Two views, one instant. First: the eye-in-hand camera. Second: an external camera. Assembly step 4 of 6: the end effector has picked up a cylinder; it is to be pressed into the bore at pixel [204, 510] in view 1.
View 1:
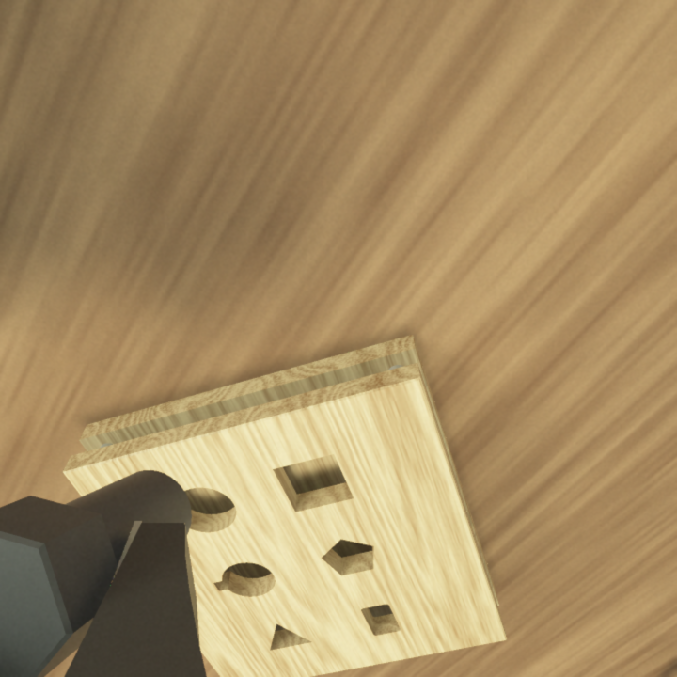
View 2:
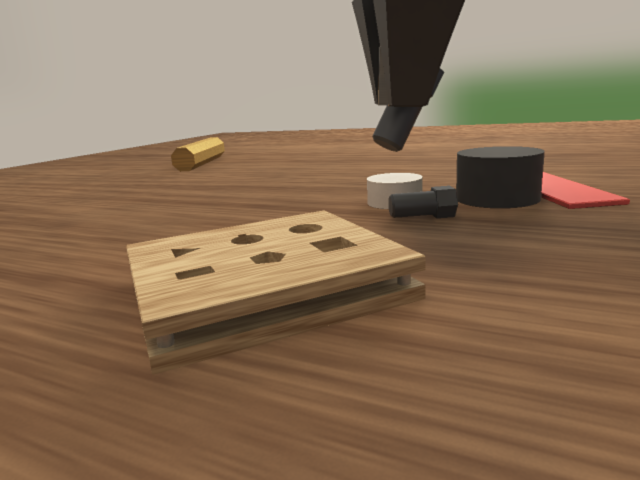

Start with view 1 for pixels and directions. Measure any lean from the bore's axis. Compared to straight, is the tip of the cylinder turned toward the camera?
No
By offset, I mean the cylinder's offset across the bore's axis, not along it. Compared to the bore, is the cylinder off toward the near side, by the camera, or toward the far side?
Toward the near side, 36.0 mm.
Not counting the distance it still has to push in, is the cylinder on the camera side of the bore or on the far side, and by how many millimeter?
On the camera side, 36.0 mm.
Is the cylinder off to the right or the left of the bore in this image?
The left
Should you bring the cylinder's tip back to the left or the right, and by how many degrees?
The left, 19°
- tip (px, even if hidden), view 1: [154, 511]
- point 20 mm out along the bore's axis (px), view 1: [187, 581]
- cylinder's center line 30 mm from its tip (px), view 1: [35, 582]
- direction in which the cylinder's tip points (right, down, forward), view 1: [0.19, -0.02, 0.98]
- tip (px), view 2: [385, 145]
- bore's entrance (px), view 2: [305, 228]
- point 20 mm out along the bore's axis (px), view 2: [302, 184]
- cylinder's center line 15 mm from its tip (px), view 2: [400, 113]
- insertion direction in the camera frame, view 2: [0.07, 0.95, 0.30]
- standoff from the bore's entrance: 34.3 mm
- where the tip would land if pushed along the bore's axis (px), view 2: [387, 222]
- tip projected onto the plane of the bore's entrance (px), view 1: [194, 386]
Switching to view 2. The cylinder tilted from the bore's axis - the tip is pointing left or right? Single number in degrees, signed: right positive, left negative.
-28
